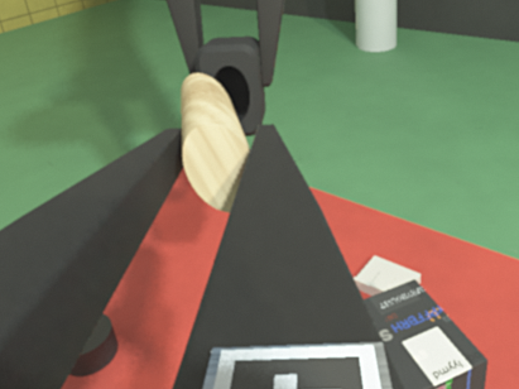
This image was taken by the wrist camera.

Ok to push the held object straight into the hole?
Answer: Not yet. Tilt the held object's tail end 13.3 degrees left, pivoting on its tip. Roll it 23.5 degrees clockwise, as seen from its tail end. Move the held object 4 mm right and 4 mm toward the bottom of the picture. Then guide it straight in.
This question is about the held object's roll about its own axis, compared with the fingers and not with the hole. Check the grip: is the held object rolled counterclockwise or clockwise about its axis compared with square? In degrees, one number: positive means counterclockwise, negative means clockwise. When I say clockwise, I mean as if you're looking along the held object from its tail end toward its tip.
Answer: 23.5
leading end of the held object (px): (207, 105)
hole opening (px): (230, 95)
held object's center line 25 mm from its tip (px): (211, 124)
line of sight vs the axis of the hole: 16.1 degrees
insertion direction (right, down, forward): [0.01, -0.29, 0.96]
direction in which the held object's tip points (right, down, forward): [-0.22, -0.27, 0.94]
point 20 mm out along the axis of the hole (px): (223, 107)
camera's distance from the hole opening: 22.2 cm
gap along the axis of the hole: 32 mm
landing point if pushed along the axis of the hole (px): (221, 85)
